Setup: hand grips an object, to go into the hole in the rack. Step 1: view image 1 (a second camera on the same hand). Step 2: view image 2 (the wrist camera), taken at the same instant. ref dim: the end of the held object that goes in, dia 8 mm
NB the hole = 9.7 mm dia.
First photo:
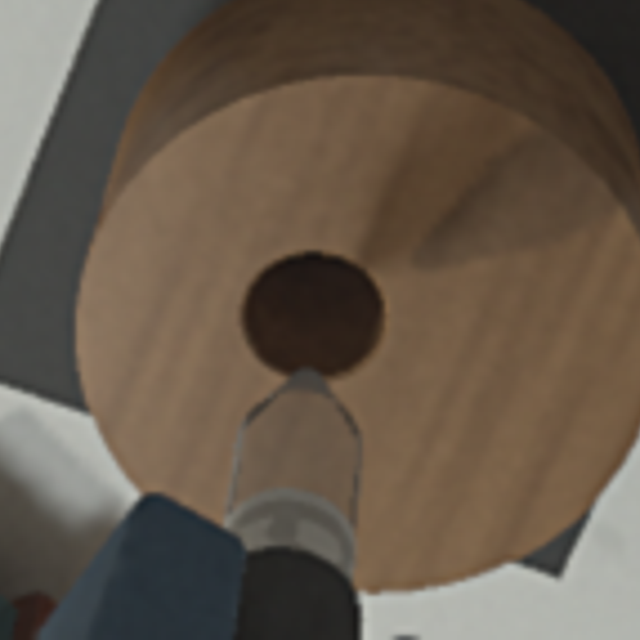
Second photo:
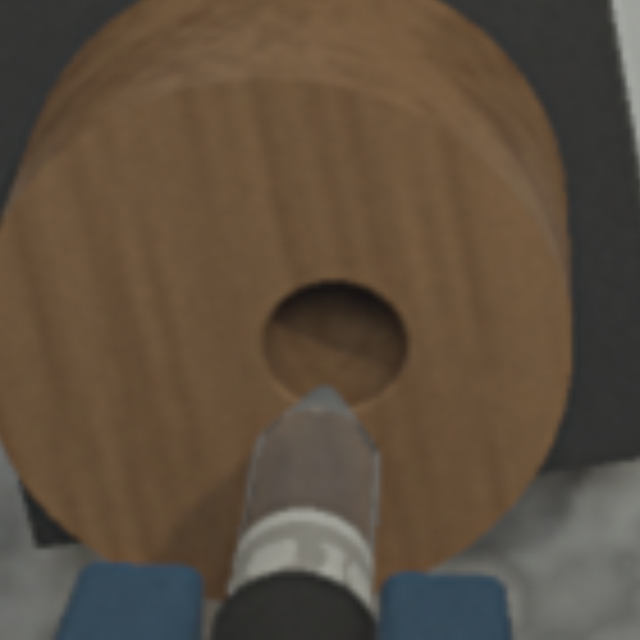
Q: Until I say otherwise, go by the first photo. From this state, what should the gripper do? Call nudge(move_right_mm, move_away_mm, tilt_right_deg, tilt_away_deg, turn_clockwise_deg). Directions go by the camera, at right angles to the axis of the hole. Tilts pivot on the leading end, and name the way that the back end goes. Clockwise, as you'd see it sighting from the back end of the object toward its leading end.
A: nudge(0.0, -0.6, 0, 0, 0)
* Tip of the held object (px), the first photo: (307, 382)
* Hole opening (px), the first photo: (315, 317)
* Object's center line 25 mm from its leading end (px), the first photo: (277, 632)
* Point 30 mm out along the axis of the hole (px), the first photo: (281, 601)
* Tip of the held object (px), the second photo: (324, 399)
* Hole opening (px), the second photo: (334, 347)
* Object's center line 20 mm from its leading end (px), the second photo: (300, 599)
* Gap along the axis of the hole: 7.0 mm
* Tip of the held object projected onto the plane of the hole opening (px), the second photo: (331, 340)
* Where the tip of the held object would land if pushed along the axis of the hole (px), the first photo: (313, 324)
